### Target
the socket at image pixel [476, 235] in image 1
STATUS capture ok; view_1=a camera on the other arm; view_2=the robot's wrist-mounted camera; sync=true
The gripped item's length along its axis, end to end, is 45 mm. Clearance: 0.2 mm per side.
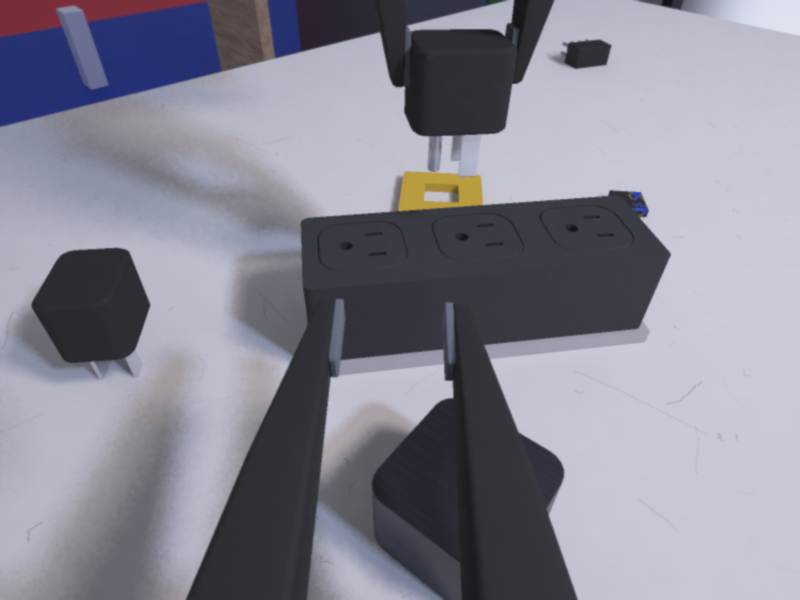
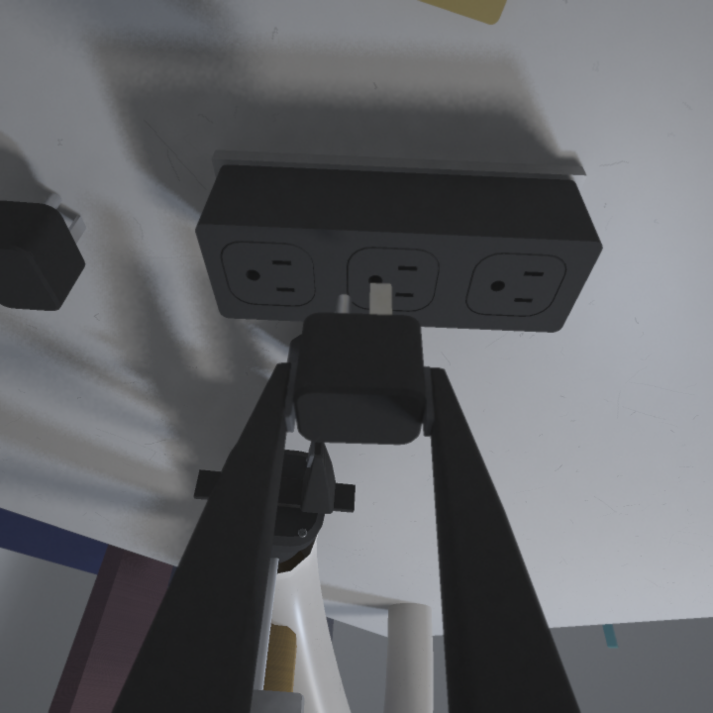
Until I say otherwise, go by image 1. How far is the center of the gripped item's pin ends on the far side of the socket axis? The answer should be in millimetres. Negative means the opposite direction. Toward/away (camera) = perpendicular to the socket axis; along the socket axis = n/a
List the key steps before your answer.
Image 1: tip at x=449, y=168, socket at x=476, y=235
Image 2: tip at x=363, y=299, socket at x=391, y=281
Let g be the gap along the axis, d the offset away from image 1's camera, and s the offset to the right in image 1
s ≈ -12.8 mm
In image 1 it looks 23.1 mm out along the axis: 0.83 g + 0.56 d + 0.02 s = 23.1
In image 2 it looks 5.5 mm out along the axis: 0.67 g - 0.69 d + 0.26 s = 5.5
Solving: g = 22.2 mm, d = 8.8 mm
=> +8.8
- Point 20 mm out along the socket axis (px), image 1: x=482, y=189
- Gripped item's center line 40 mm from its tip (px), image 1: x=459, y=53
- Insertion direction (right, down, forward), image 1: [-0.01, 0.75, 0.67]
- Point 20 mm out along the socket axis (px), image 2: x=391, y=322
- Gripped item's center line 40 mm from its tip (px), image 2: x=359, y=406
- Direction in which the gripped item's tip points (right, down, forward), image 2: [0.02, -0.77, 0.64]
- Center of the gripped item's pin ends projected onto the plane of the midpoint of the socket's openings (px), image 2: x=365, y=253
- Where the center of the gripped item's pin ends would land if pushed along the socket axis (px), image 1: x=445, y=220

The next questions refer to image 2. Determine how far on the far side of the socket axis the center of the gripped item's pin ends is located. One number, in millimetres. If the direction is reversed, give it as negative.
-12.3

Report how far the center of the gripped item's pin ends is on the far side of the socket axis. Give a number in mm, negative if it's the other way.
-12.3
